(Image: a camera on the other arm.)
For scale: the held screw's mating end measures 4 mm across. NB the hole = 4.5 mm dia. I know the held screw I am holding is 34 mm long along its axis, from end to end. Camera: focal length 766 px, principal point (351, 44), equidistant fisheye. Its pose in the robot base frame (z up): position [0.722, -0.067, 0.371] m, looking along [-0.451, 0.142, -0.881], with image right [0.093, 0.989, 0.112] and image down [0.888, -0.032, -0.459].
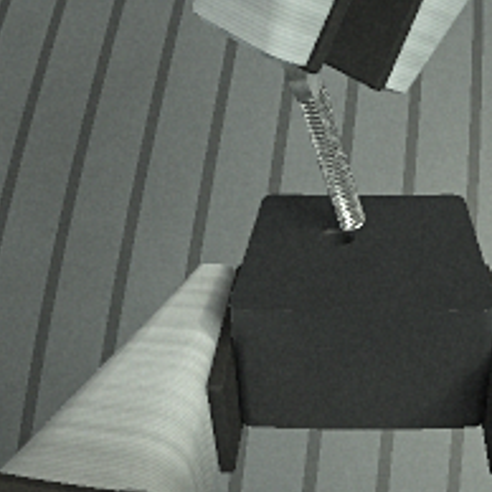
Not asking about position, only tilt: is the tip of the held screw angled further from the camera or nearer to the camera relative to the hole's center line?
further
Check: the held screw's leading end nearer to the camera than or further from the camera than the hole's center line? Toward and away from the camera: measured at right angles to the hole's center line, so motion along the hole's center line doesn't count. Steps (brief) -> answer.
Tip at (352, 222), hole at (336, 237)
Gap along the axis ≈ 0.8 mm
Pushed straight in, it lands at (352, 226)
Its miss has a component of 10.1 px further from the camera
Scale that way ≈ 2.95 px/mm
Offset = 10.1 / 2.95 = 3.4 mm
Answer: further
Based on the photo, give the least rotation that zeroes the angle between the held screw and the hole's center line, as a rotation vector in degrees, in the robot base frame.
[-10, -13, -12]
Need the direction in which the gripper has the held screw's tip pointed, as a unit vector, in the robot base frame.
[0.59, 0.26, -0.77]
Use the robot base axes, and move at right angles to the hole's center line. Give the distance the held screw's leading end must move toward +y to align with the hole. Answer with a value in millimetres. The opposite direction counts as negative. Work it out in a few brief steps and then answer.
Move to the right ≈ -2.3 mm, along [0.08, 0.99, 0.10]
Move further from the camera ≈ -3.4 mm, along [-0.62, 0.13, -0.77]
y: -2.3 × 0.99 + -3.4 × 0.13 = -2.7 mm
Answer: -2.7
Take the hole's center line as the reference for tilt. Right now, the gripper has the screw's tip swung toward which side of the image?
Right
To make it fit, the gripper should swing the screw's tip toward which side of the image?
Left
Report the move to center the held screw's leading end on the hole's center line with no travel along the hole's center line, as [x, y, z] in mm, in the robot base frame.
[1.9, -2.7, 2.4]
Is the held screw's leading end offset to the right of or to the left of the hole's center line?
right
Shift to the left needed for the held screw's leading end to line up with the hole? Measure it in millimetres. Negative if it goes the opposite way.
2.3
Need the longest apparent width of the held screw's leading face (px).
26 px
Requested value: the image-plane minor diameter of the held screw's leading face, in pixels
16 px
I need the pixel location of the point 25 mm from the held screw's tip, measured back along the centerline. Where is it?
(307, 78)
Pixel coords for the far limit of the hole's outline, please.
(336, 230)
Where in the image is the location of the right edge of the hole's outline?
(352, 236)
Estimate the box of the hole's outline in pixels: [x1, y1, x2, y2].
[320, 230, 352, 243]
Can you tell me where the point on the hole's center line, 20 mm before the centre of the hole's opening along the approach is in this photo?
(335, 102)
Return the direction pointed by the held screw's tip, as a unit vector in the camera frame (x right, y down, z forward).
[0.23, 0.86, 0.45]
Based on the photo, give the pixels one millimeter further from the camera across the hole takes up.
3.0
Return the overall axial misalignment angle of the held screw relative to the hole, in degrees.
21°
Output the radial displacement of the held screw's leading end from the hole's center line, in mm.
4.1 mm
